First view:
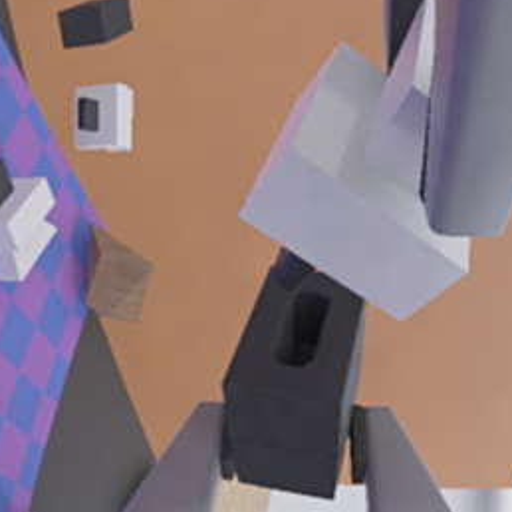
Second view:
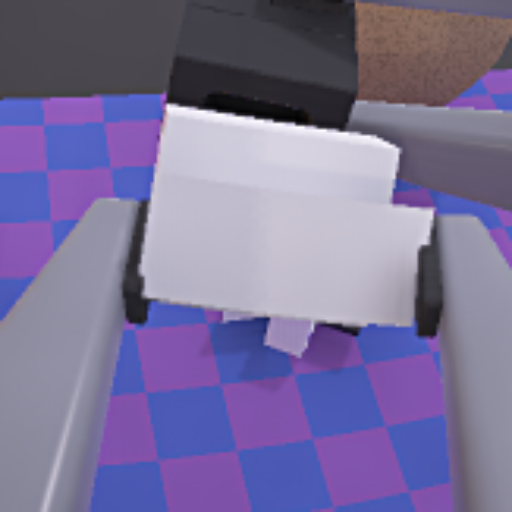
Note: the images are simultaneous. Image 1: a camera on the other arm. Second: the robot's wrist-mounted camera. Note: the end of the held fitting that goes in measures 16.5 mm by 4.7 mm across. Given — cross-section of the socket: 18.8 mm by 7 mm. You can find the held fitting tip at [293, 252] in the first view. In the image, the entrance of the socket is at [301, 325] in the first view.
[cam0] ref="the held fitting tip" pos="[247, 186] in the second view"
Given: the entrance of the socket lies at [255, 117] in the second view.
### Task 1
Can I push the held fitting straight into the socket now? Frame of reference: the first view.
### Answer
Not yet. Tilt the held fitting's rear end 32° left and 13° farther from the camera, pivoting on its leading end. Shift the held fitting 1 mm right. Then guide it straight in.
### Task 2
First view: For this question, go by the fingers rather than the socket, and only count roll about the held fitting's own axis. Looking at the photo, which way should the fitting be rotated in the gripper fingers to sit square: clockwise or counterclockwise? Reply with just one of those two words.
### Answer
counterclockwise
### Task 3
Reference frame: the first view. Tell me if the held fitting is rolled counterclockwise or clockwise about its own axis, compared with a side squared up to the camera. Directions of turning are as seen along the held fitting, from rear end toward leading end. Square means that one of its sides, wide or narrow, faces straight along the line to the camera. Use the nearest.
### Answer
Counterclockwise
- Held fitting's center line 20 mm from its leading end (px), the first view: [367, 174]
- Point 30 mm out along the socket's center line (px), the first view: [301, 175]
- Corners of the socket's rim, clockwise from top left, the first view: [294, 288], [331, 293], [310, 367], [269, 360]
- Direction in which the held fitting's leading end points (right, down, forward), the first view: [-0.53, 0.55, 0.65]
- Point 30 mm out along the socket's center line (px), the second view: [242, 245]
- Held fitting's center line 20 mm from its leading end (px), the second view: [263, 214]
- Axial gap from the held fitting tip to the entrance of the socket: 16 mm
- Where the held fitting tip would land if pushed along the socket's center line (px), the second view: [253, 123]
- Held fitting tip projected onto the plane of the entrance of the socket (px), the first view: [294, 323]
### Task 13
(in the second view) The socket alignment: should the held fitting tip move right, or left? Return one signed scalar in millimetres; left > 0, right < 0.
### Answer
0
